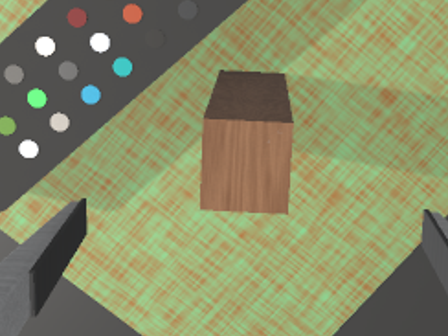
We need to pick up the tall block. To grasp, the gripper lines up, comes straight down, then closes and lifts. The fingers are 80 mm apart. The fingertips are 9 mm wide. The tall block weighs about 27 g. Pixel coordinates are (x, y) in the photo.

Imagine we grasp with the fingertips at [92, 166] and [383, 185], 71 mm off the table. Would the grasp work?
No
